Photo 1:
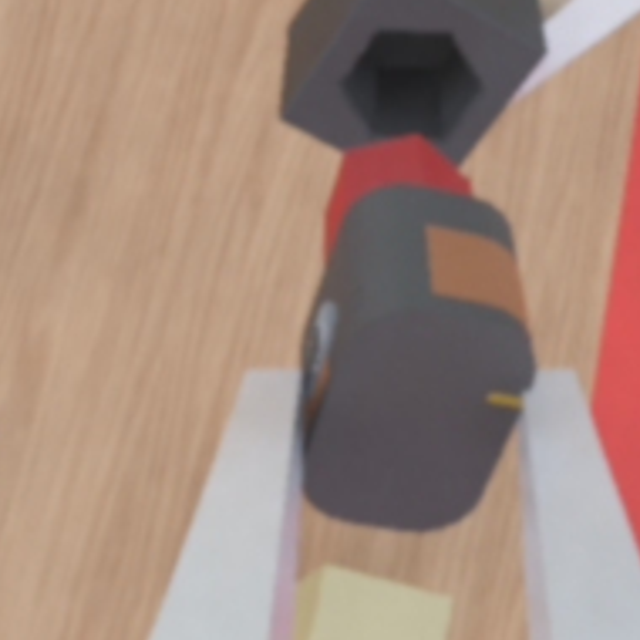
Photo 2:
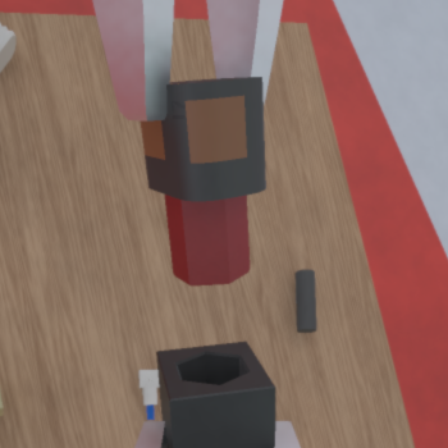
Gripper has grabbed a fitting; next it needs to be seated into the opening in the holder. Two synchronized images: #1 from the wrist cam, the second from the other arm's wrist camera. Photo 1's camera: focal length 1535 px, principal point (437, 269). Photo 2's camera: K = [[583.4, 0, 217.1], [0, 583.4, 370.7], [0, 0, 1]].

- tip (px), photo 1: (396, 193)
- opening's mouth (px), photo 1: (411, 88)
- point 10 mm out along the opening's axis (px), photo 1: (412, 128)
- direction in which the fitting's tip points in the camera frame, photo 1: [-0.07, -0.61, 0.79]
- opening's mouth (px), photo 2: (211, 367)
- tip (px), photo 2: (211, 274)
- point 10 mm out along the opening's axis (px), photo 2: (210, 329)
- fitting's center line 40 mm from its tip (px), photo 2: (196, 84)
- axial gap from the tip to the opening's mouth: 23 mm
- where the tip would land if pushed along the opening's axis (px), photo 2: (215, 363)
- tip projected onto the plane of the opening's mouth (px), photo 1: (395, 95)
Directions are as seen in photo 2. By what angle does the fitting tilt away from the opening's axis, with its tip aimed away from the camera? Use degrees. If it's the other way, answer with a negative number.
1
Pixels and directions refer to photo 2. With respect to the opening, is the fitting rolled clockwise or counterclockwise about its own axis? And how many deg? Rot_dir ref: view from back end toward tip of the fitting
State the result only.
counterclockwise, 16°
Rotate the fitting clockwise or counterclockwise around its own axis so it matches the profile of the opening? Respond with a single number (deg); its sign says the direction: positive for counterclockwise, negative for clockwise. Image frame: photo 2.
-16
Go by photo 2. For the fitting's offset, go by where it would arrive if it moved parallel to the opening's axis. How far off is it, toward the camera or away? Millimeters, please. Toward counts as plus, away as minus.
-2 mm
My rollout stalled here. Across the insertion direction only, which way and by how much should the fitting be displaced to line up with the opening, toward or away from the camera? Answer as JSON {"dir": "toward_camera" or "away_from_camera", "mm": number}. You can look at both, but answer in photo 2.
{"dir": "toward_camera", "mm": 2}
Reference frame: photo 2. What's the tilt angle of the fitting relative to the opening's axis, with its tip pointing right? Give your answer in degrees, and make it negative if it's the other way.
2
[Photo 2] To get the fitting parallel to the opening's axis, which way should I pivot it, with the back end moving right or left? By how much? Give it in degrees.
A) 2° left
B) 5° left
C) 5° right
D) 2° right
D
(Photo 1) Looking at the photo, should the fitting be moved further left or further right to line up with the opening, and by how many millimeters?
Further right, 2 mm
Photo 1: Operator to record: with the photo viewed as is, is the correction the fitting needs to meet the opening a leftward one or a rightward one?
Rightward
